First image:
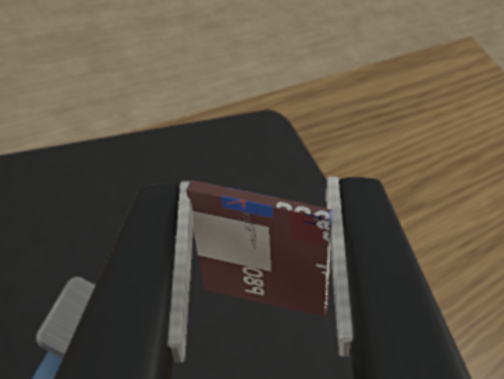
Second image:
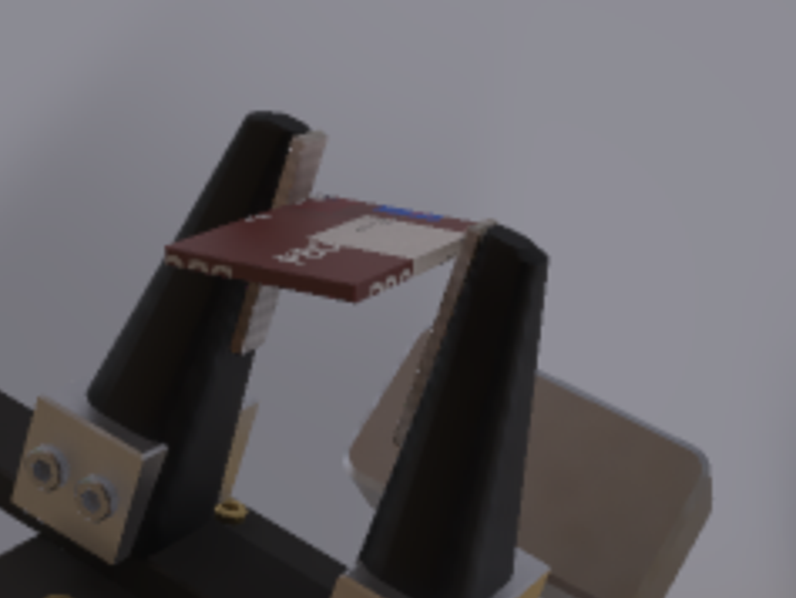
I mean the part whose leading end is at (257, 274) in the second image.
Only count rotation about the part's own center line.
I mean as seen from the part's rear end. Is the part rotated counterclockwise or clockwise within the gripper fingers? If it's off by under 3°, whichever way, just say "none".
Clockwise

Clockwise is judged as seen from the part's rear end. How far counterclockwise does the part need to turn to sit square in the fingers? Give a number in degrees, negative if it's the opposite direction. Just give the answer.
17

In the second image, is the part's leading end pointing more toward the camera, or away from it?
Toward

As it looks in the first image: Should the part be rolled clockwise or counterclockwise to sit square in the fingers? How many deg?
Counterclockwise, 17°

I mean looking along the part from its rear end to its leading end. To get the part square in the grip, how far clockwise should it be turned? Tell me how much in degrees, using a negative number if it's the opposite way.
-17
